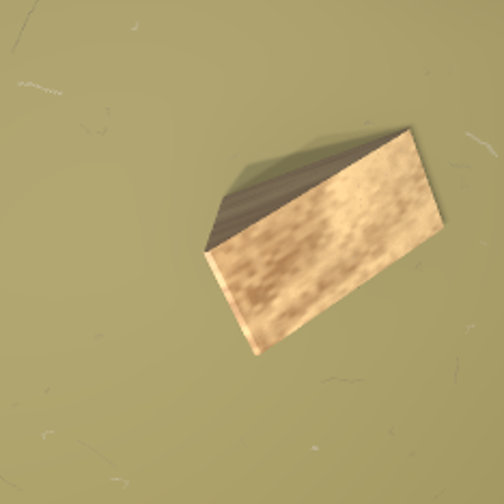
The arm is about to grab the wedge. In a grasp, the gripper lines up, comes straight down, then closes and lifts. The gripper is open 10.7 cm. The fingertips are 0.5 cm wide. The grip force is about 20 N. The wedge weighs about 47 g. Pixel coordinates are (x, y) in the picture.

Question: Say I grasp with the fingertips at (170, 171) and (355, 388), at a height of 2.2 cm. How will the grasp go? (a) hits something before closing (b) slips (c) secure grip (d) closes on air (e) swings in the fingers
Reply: c
